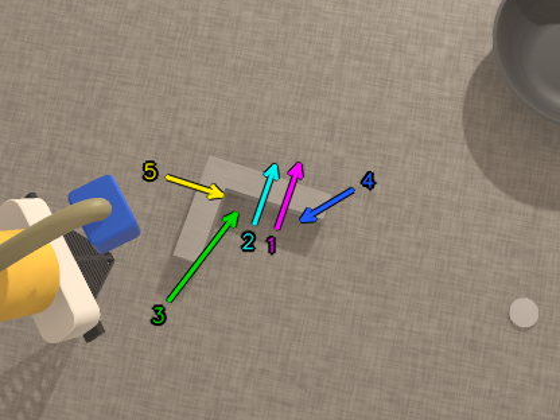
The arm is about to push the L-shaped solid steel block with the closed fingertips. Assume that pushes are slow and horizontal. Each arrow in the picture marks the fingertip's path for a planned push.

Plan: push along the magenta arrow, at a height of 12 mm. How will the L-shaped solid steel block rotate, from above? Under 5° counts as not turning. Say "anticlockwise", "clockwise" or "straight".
anticlockwise
